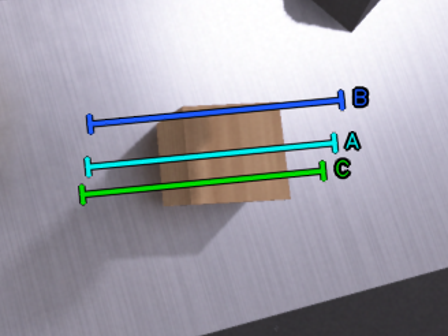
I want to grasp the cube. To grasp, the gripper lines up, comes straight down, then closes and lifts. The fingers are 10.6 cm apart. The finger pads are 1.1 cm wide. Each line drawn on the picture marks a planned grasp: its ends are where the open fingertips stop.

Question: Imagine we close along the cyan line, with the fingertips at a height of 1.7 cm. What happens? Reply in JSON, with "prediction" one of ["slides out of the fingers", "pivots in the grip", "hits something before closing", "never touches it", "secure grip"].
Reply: {"prediction": "secure grip"}
